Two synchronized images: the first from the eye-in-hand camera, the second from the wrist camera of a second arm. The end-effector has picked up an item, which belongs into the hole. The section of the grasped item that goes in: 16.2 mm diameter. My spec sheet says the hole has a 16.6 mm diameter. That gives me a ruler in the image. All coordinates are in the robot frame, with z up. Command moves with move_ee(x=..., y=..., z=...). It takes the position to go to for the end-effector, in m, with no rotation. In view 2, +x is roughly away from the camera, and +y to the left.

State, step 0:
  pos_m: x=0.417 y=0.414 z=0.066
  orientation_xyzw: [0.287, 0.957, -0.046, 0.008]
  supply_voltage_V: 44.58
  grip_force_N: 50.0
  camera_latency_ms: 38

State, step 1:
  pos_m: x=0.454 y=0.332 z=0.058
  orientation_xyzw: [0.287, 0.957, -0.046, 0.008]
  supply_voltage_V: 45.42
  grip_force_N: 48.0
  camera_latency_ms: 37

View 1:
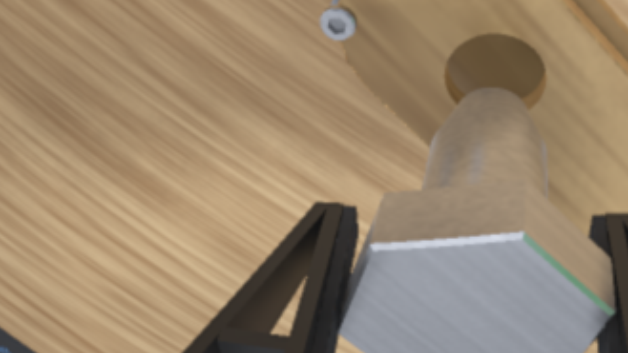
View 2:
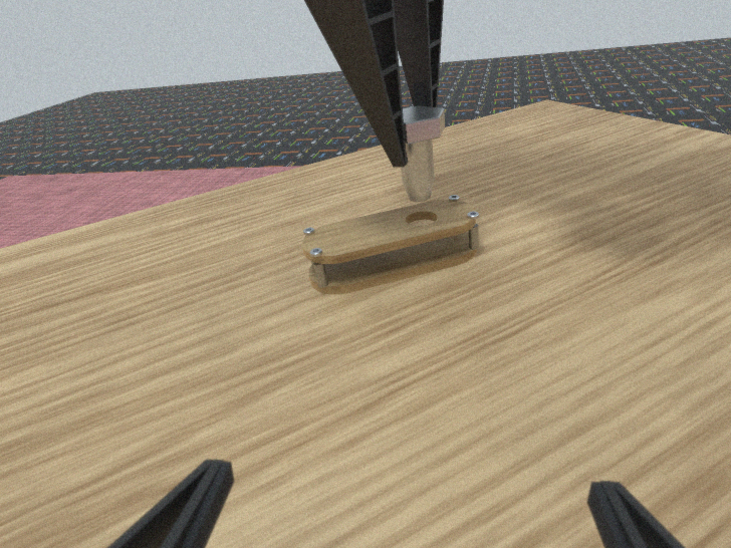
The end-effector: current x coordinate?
0.454
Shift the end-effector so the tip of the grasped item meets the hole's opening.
move_ee(x=0.454, y=0.332, z=0.046)
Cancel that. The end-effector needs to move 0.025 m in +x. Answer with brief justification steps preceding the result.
Now at x=0.454 y=0.332 z=0.058
Move by x=0.025 y=0.000 z=0.000
x: 0.454 + 0.025 = 0.479
y: 0.332 + 0.000 = 0.332
z: 0.058 + 0.000 = 0.058
=> move_ee(x=0.479, y=0.332, z=0.058)
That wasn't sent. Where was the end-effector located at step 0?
x=0.417 y=0.414 z=0.066
